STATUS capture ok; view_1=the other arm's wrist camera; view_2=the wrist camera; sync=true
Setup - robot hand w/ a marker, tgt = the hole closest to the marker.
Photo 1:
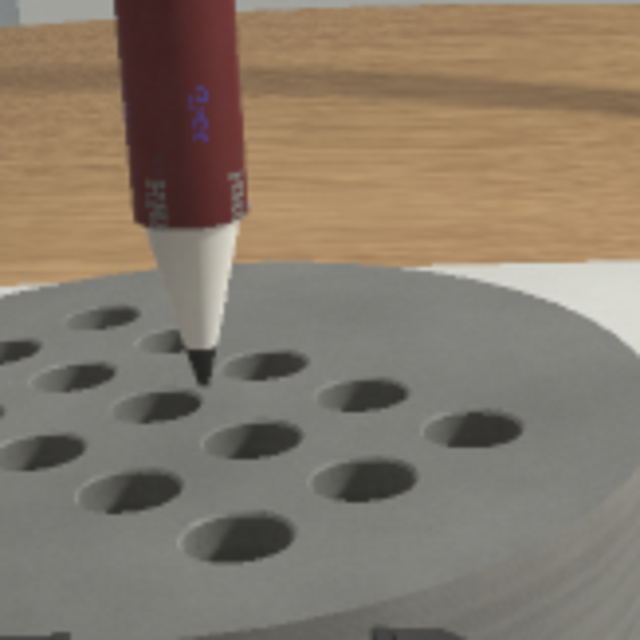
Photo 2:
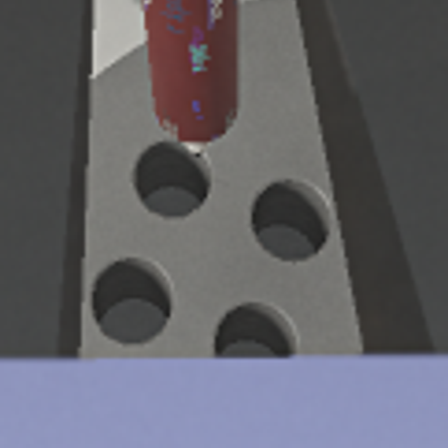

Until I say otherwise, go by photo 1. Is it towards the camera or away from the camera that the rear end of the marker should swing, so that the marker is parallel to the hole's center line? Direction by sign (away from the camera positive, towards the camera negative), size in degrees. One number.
2
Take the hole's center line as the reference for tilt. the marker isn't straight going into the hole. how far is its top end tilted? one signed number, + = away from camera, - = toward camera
-2°
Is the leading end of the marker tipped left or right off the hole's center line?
left
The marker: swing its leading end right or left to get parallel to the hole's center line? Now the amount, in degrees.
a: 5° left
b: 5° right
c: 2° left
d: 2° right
d
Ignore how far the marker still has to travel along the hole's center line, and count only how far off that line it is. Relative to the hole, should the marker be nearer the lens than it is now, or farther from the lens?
Nearer
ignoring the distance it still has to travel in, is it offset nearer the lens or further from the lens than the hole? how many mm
further from the lens, 4.0 mm
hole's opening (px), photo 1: [236, 535]
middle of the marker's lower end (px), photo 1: [203, 385]
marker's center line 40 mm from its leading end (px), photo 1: [177, 47]
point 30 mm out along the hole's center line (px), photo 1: [213, 295]
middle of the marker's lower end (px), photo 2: [198, 152]
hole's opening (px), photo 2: [173, 176]
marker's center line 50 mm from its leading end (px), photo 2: [191, 17]
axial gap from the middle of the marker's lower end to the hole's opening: 18.0 mm
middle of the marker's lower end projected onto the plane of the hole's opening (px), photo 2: [196, 189]
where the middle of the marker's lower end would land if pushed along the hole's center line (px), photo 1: [217, 523]
